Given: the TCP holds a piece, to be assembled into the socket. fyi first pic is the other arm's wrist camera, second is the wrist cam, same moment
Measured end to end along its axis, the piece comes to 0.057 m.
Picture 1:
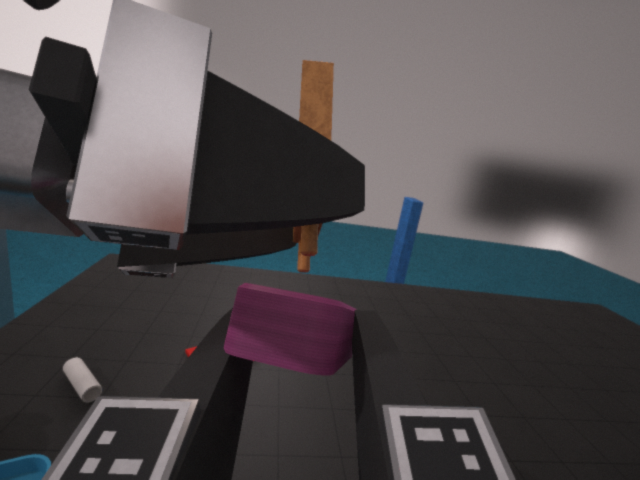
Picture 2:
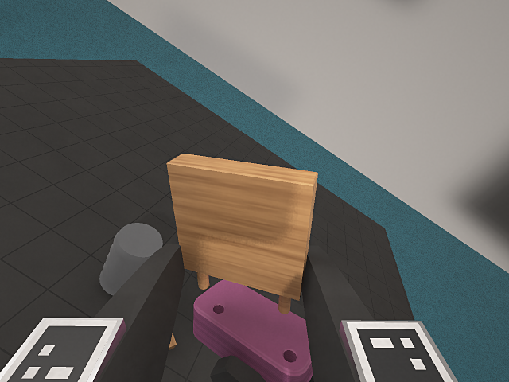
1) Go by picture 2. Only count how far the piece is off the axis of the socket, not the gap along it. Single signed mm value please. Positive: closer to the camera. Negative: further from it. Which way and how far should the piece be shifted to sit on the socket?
5.7
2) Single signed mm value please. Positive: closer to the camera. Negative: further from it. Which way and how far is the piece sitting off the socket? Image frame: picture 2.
-5.7
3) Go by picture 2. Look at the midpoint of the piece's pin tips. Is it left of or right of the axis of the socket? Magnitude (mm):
Left, 5.1 mm
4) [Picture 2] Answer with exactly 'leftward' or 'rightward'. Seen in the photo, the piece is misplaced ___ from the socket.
leftward
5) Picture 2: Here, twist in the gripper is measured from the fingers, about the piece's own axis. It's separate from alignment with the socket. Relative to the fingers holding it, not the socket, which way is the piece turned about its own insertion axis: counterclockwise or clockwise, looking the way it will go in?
Clockwise
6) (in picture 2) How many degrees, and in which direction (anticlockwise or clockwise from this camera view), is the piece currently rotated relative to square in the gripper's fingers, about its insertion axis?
19.1°, clockwise
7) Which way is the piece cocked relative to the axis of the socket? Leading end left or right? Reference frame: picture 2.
Right
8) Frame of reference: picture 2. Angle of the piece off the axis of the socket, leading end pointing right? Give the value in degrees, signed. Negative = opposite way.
4.5
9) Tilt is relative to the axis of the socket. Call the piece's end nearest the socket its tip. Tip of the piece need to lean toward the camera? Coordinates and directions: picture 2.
Yes
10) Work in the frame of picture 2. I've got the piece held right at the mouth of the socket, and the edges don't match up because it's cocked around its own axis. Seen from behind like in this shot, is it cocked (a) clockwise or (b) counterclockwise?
b
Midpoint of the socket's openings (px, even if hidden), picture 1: [286, 293]
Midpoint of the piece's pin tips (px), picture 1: [305, 264]
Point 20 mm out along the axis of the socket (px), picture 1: [299, 228]
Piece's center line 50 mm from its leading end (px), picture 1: [312, 124]
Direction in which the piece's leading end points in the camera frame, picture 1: [-0.04, 0.97, -0.23]
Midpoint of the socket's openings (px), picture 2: [251, 329]
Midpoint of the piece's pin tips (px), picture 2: [242, 297]
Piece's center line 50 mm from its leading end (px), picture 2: [240, 186]
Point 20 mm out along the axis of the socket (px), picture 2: [256, 289]
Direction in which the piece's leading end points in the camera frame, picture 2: [-0.01, 0.88, 0.47]
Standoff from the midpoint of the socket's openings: 10.2 mm
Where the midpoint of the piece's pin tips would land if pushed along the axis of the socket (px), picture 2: [240, 317]
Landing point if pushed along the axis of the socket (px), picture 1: [299, 296]
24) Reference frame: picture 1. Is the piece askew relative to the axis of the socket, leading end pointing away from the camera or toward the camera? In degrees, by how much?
Toward, 2.2°
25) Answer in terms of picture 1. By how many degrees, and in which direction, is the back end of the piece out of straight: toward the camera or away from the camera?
2.2°, away from the camera
